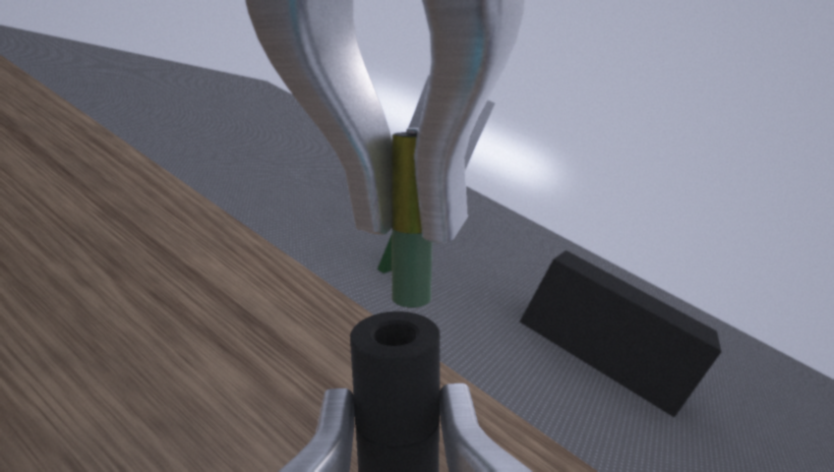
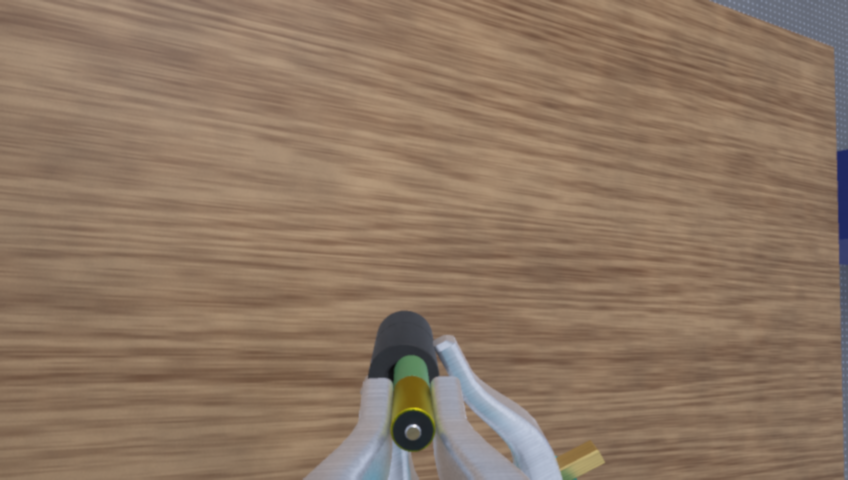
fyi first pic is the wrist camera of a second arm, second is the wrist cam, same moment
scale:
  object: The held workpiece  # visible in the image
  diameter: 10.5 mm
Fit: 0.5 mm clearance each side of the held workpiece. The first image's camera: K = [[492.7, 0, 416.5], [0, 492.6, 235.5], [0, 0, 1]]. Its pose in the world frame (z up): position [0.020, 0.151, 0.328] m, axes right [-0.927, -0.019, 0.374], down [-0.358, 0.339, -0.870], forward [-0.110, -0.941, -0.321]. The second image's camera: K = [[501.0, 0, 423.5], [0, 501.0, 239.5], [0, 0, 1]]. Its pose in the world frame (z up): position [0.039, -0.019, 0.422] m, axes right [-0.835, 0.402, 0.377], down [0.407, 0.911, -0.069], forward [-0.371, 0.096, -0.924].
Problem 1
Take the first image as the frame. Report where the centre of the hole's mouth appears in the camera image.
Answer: [395, 332]
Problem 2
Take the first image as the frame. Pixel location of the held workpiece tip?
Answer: [411, 299]
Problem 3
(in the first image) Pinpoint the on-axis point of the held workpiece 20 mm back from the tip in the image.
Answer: [412, 228]
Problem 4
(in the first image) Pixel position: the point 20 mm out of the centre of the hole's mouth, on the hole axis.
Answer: [393, 263]
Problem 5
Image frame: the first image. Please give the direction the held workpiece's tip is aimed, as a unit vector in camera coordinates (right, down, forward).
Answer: [-0.01, 0.95, 0.31]
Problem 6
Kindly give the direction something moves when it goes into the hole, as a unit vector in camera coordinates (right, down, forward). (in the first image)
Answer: [0.01, 0.94, 0.34]
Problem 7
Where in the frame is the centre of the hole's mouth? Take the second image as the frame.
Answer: [403, 378]
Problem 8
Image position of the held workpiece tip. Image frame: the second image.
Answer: [410, 371]
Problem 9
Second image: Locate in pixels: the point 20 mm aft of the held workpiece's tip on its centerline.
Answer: [411, 393]
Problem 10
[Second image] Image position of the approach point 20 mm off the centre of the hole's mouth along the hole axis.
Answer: [403, 403]
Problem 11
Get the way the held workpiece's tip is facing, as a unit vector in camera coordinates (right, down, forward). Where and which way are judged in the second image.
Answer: [-0.04, -0.05, 1.00]
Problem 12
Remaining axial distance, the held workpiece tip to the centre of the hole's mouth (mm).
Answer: 8 mm
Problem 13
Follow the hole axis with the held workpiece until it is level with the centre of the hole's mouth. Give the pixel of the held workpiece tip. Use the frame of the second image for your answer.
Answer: [410, 363]
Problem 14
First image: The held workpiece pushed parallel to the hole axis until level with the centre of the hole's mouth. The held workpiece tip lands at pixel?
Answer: [411, 324]
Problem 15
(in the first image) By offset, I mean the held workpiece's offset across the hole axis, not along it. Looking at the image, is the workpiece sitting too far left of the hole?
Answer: No
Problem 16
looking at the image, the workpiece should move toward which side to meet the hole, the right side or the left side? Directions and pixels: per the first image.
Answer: the left side
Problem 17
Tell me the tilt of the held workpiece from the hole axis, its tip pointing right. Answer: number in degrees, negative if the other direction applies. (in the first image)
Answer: -1
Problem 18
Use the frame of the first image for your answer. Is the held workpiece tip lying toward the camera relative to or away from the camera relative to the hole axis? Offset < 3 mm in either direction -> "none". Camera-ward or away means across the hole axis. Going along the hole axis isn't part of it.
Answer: away
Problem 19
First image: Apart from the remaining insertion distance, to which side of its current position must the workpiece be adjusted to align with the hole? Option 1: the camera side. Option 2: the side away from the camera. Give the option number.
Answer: 1
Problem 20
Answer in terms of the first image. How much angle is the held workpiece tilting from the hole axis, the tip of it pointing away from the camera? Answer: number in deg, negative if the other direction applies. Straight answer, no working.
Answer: -2
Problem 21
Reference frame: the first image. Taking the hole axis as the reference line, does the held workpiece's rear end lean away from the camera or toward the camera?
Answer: away
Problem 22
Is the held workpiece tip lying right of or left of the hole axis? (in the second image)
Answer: right
